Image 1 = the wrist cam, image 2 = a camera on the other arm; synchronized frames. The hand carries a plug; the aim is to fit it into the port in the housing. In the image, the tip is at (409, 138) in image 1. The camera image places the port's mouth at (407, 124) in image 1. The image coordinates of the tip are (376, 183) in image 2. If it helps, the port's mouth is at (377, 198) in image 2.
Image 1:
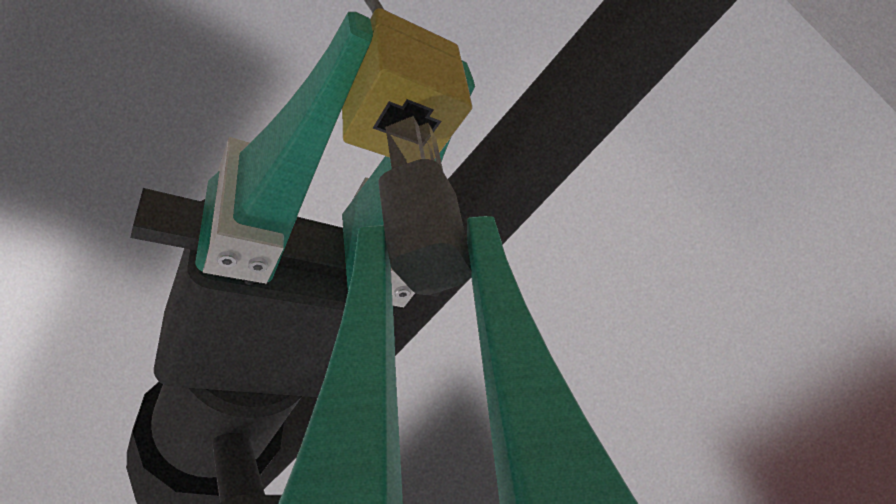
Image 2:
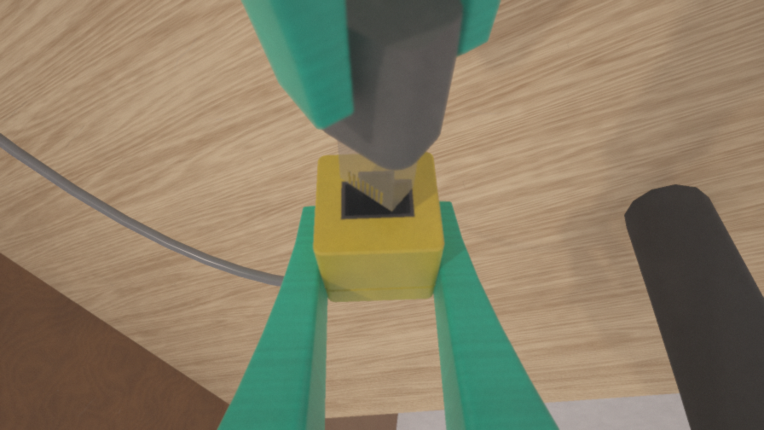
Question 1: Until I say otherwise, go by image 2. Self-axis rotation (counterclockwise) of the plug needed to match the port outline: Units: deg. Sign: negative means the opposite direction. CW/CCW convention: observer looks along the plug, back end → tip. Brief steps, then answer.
Across its tip, its midline runs from (351, 167) to (402, 199)
Matched to the port, that would run from (344, 183) to (408, 182)
So it's rolled about 39° clockwise
Answer: +39
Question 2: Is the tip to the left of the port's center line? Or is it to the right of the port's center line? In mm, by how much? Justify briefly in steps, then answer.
Tip at (376, 183), port at (377, 198)
Gap along the axis ≈ 4.7 mm
Pushed straight in, it lands at (377, 197)
Its miss has a component of 0.1 px right
Scale that way ≈ 5.27 px/mm
Offset = 0.1 / 5.27 = 0.0 mm
Answer: 0.0 mm
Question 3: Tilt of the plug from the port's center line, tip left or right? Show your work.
Tip at (376, 183)
30 mm back along its center line: (382, 41)
If it were straight, that would be at (371, 41)
The difference has a component of 10.4 px right
At about 8.02 px/mm, that's 10.4 / 8.02 = 1.3 mm
Its back end leans asin(1.3 / 30) = 2° that way, so its tip points left
Answer: Left
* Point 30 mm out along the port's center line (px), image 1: (420, 226)
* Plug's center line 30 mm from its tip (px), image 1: (428, 246)
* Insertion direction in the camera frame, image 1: [-0.13, -0.81, 0.57]
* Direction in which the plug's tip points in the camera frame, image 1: [-0.17, -0.82, 0.54]
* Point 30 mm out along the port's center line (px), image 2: (372, 73)
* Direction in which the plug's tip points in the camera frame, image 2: [-0.03, 0.53, 0.85]
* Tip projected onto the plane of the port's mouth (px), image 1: (407, 123)
